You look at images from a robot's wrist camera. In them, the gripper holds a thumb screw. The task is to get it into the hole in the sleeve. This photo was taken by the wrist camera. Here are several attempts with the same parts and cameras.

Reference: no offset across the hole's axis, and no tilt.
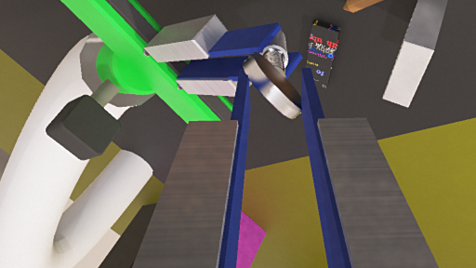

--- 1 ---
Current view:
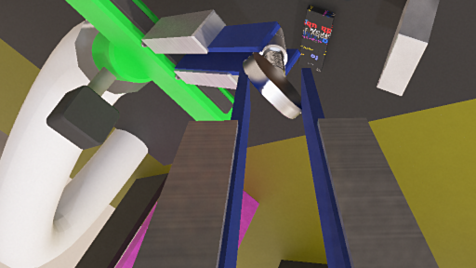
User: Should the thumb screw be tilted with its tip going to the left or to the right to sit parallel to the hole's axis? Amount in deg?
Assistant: Left, 1.0°
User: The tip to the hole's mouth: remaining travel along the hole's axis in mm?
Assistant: 6.4 mm

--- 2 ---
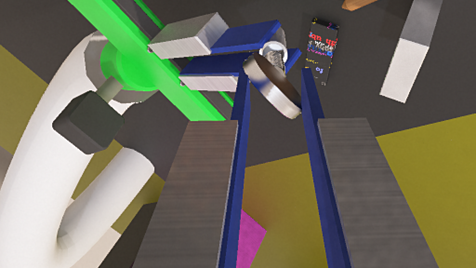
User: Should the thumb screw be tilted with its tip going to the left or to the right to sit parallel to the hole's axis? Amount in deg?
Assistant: Right, 0.1°
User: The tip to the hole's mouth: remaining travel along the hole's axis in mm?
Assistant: 10.0 mm

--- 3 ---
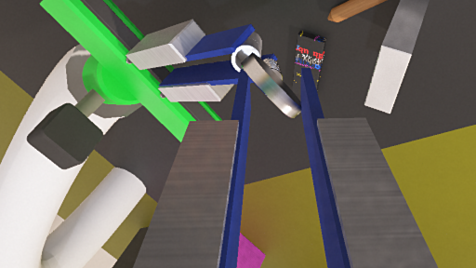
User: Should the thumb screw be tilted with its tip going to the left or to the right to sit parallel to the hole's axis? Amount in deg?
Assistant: Right, 2.5°
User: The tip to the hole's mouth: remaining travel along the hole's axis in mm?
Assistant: 2.9 mm

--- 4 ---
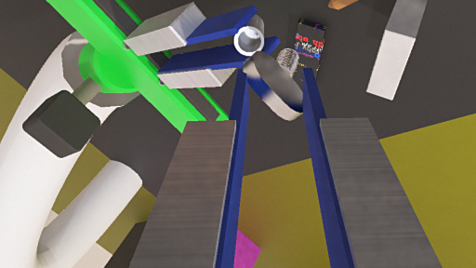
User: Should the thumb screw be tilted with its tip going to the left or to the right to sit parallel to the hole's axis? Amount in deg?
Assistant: Left, 13.2°
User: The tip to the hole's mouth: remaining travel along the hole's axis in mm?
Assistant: Hard to tell from nearly end-on: roughly 0 to 9 mm. A look from the side would settle it.

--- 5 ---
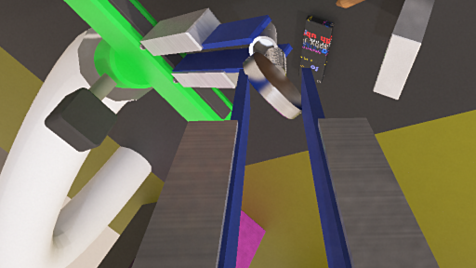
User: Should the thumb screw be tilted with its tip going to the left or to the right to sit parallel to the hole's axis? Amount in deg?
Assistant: Left, 1.0°
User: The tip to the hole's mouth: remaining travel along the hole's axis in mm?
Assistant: 10.5 mm

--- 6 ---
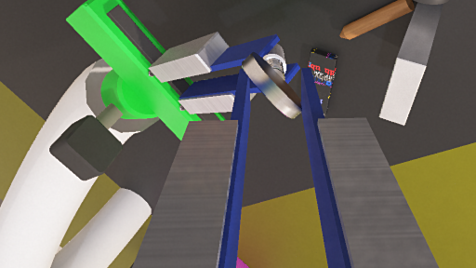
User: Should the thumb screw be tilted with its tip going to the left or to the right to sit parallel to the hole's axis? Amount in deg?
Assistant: Left, 0.5°
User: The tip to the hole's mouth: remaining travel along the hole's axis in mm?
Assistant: Hard to tell from nearly end-on: roughly 0 to 17 mm. A look from the side would settle it.

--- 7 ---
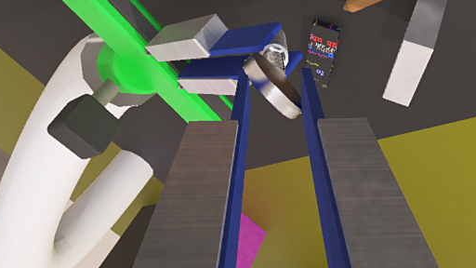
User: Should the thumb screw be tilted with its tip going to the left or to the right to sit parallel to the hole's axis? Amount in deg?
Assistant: Left, 0.1°
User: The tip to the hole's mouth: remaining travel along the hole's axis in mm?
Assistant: 3.1 mm
